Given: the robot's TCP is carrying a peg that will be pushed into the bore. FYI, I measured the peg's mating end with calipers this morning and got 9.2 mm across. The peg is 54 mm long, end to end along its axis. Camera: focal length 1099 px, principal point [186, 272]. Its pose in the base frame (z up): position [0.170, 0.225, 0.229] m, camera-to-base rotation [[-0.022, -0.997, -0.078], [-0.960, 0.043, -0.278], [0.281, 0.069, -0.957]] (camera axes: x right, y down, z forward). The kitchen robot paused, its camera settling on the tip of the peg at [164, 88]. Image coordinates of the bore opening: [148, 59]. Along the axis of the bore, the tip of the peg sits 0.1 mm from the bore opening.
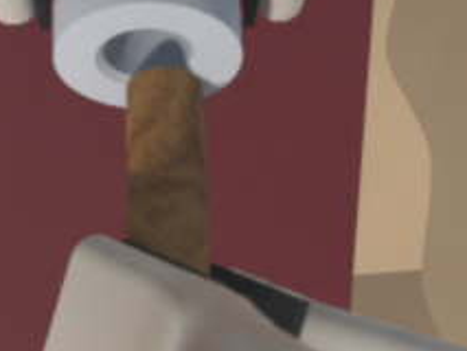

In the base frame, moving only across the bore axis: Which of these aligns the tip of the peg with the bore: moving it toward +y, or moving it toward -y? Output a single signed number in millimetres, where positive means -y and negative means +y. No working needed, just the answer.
-3.1

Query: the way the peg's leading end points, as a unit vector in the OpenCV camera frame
[-0.03, -0.92, 0.38]

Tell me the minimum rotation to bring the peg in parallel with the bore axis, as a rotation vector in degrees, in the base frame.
[0, 0, 0]

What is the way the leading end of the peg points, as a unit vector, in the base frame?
[0.89, -0.12, -0.44]

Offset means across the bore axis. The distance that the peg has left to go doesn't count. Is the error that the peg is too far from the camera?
Yes

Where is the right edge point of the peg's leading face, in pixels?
[202, 87]

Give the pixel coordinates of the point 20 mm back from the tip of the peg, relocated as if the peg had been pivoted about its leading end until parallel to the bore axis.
[168, 240]

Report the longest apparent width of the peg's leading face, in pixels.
76 px

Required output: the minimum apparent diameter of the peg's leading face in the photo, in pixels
41 px
